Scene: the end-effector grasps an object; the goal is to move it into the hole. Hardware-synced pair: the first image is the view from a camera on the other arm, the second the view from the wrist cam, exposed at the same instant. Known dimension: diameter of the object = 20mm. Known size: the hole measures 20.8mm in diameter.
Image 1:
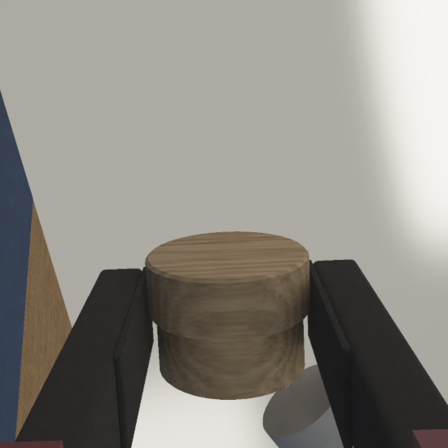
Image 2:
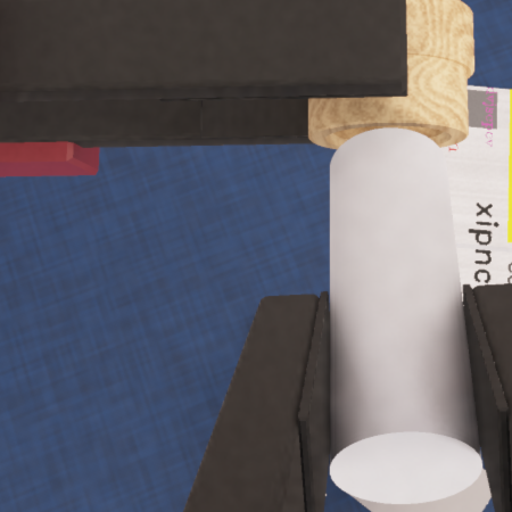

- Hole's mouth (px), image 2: (388, 138)
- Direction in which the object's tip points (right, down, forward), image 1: [-0.61, -0.78, -0.14]
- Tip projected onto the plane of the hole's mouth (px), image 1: (300, 361)

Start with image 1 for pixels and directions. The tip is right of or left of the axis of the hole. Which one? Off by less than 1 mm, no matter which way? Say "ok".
Right

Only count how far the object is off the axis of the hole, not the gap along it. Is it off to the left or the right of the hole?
right

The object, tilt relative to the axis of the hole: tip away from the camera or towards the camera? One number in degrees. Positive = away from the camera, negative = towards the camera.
-5

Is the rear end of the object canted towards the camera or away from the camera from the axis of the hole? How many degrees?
Away, 5 degrees
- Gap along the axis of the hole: 8.2 mm
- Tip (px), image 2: (388, 169)
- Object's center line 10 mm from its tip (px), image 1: (329, 433)

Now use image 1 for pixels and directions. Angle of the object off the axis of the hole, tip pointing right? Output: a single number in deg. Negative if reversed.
-34

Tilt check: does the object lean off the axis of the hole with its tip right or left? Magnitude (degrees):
Left, 34 degrees
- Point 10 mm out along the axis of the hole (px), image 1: (234, 409)
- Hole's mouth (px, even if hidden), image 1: (231, 364)
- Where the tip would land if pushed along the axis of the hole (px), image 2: (387, 123)
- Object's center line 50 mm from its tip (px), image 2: (404, 440)
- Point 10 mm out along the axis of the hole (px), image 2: (389, 191)
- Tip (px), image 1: (301, 398)

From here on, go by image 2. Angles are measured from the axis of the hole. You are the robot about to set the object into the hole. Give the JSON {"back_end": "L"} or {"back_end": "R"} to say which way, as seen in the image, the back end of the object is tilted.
{"back_end": "R"}
